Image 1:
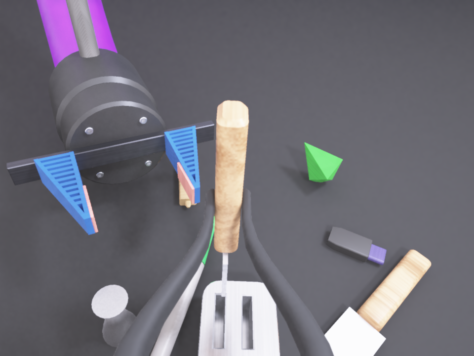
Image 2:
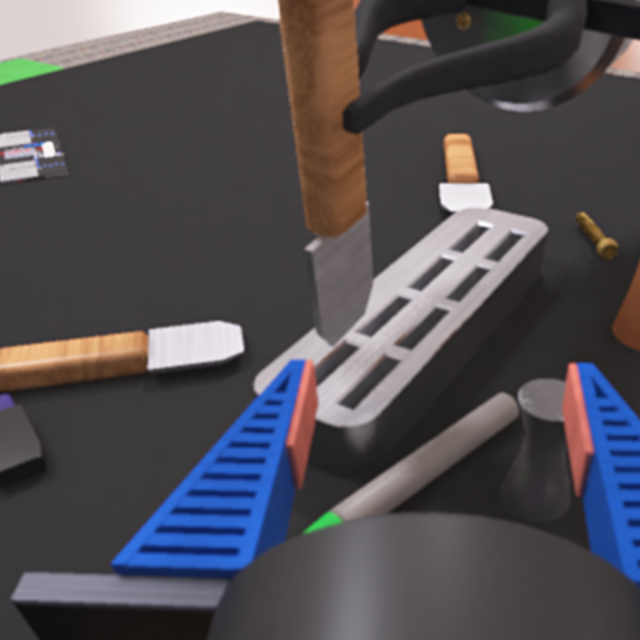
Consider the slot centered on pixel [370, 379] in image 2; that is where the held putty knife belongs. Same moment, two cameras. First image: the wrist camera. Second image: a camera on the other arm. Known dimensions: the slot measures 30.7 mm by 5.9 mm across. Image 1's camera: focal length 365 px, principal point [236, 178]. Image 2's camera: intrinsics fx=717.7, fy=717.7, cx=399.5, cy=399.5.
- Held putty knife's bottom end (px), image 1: [223, 282]
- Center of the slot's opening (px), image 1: [219, 319]
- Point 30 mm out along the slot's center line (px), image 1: [222, 295]
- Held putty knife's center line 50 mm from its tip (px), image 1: [227, 219]
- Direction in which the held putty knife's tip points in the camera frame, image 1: [-0.05, 0.76, 0.65]
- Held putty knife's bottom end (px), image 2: [348, 330]
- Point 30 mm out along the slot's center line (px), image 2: [368, 298]
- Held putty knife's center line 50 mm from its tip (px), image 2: [332, 169]
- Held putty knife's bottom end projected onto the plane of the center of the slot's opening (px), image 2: [350, 395]
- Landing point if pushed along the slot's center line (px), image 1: [221, 302]
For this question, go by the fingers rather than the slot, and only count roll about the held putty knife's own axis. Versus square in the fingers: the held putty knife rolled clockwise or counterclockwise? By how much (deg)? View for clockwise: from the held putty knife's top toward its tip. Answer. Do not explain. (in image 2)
0°
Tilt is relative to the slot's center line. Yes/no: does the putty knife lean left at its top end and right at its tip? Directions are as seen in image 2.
yes
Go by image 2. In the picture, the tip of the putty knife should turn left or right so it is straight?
left
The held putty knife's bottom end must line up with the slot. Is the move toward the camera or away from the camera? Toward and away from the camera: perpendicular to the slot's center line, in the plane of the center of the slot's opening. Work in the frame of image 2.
Away
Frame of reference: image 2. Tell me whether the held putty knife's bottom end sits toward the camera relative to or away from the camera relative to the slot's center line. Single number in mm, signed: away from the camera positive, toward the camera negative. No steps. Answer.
-8.3
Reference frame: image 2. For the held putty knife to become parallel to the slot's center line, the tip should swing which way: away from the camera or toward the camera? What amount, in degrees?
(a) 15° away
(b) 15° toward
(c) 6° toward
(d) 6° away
c
